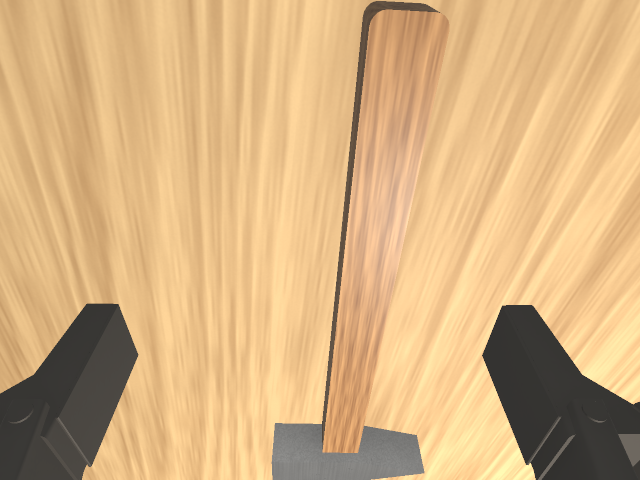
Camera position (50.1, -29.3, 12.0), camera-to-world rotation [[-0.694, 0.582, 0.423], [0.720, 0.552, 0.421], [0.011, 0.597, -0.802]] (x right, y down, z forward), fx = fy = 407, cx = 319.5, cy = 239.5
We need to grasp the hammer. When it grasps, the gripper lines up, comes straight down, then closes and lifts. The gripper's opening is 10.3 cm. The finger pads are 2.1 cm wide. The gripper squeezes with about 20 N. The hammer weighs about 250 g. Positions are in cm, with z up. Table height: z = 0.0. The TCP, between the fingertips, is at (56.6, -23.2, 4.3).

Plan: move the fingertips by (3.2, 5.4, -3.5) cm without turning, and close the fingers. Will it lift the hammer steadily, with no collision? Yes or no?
Yes
